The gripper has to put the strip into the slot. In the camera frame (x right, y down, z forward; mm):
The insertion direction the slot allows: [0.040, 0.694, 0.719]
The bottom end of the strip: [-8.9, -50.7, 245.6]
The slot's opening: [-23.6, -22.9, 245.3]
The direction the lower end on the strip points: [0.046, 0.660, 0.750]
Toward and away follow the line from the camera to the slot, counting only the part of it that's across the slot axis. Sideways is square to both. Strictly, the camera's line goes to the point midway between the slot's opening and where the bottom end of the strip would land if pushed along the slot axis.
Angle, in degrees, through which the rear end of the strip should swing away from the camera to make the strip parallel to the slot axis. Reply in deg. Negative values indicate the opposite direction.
+3

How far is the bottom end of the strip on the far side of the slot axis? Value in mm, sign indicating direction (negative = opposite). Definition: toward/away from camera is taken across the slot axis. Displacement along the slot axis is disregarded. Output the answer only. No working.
+18.4

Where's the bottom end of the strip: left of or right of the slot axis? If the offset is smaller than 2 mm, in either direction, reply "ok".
Right

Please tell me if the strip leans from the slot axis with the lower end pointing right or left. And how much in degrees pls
Right, 1 degree
